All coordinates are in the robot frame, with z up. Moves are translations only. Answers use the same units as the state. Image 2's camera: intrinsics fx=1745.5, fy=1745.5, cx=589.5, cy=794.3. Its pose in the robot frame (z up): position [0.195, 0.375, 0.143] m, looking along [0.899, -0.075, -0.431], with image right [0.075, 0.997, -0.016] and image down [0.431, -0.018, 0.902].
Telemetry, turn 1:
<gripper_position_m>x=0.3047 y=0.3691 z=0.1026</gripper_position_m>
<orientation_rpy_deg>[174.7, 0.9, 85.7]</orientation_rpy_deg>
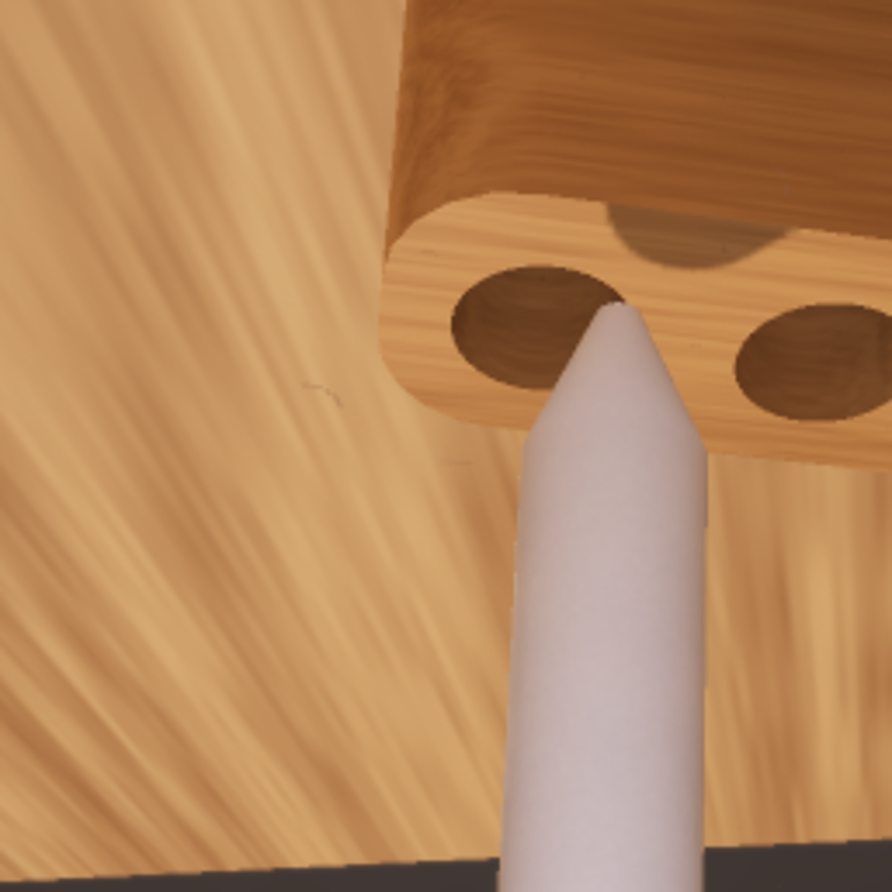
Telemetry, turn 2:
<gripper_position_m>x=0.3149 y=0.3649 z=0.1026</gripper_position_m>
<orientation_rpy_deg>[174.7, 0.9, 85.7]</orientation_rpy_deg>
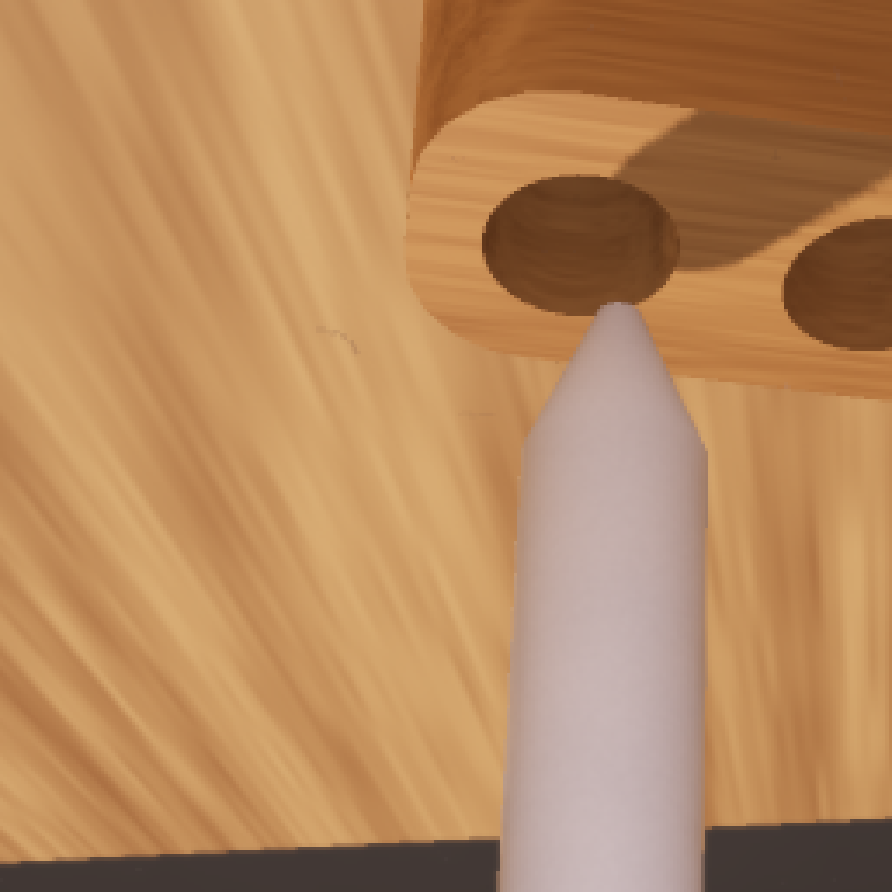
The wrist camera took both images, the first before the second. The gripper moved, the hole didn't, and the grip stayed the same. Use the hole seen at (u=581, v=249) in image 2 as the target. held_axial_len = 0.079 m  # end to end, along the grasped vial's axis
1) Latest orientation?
[174.7, 0.9, 85.7]

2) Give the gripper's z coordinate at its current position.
0.1026 m

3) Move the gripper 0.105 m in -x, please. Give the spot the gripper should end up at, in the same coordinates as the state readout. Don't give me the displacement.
x=0.2099 y=0.3649 z=0.1026
